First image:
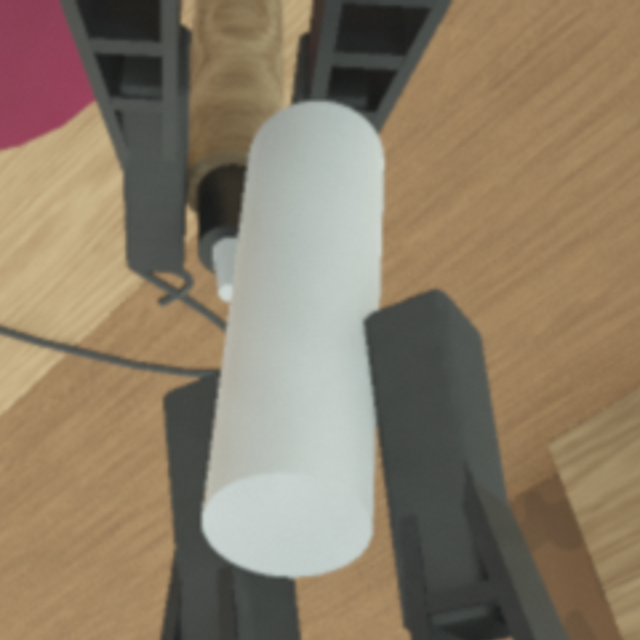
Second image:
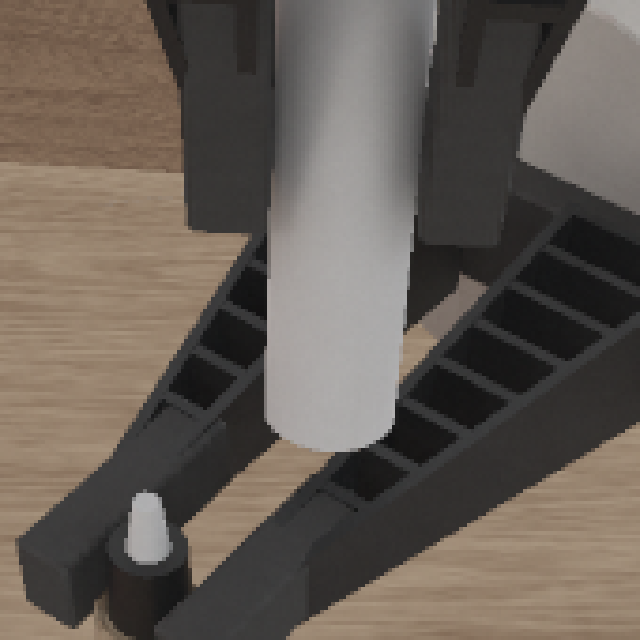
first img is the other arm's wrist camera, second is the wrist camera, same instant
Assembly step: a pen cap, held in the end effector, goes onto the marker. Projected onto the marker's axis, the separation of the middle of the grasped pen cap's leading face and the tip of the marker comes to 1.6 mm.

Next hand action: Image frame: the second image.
Tilt the pen cap's tail end 6° towards the camera, pivoting on its leading end. Shift the pen cap 18.1 mm left and 11.8 mm towards the camera. Then guide it straight on.
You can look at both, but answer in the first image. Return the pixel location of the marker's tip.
(230, 293)
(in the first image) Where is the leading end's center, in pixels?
(315, 162)
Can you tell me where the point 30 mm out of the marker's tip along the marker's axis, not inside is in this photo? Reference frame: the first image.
(224, 512)
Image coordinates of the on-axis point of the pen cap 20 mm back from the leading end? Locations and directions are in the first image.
(304, 303)
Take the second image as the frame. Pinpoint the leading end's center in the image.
(329, 414)
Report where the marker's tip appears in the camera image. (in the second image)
(146, 502)
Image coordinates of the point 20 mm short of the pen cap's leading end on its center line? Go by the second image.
(341, 233)
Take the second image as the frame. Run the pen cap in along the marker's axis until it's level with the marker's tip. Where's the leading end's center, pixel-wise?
(328, 426)
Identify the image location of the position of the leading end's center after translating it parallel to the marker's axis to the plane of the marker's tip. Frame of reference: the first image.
(315, 150)
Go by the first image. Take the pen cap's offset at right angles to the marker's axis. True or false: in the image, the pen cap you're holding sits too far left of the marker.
False
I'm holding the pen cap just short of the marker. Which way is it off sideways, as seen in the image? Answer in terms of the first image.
Right.
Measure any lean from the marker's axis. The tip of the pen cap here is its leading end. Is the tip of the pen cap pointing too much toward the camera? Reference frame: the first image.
No
